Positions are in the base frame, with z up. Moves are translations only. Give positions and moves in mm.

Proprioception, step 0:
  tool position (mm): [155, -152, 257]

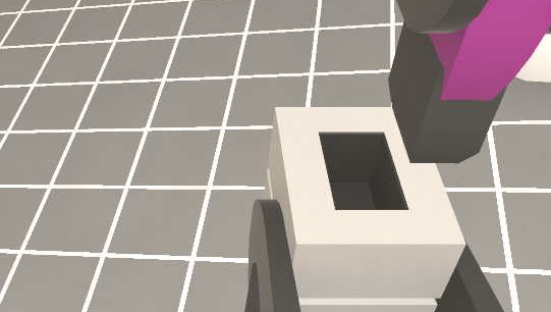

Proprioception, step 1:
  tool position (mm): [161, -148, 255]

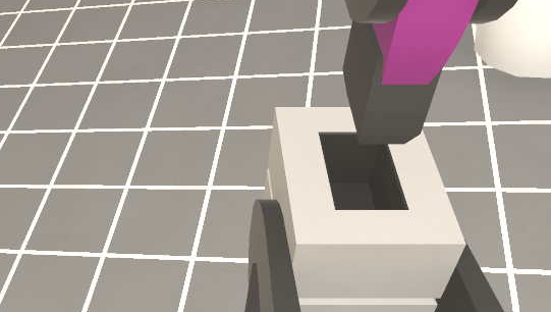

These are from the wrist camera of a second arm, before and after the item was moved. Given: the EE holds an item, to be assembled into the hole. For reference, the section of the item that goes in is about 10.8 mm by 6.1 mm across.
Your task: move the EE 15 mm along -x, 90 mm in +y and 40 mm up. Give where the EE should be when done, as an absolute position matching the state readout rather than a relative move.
[146, -58, 295]

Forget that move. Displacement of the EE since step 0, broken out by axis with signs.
[6, 4, -2]
